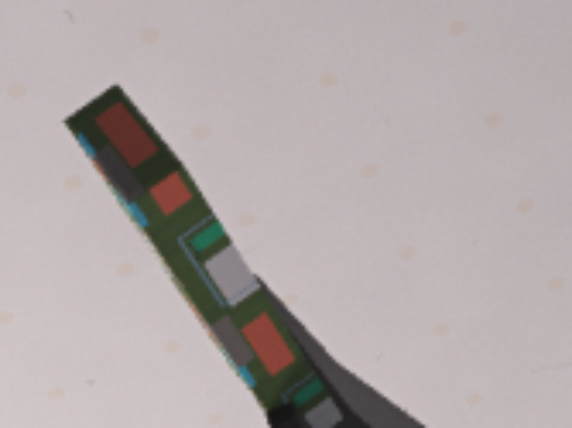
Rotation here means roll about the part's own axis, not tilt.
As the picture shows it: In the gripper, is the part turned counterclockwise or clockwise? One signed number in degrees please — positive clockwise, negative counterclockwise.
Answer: -16.7
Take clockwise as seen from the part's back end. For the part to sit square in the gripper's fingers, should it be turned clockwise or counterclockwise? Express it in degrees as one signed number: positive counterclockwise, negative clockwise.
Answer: 16.7
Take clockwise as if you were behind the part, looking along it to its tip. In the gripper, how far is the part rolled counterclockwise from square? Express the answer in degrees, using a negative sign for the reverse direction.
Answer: -16.7
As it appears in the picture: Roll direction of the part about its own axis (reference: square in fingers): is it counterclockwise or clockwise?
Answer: Counterclockwise
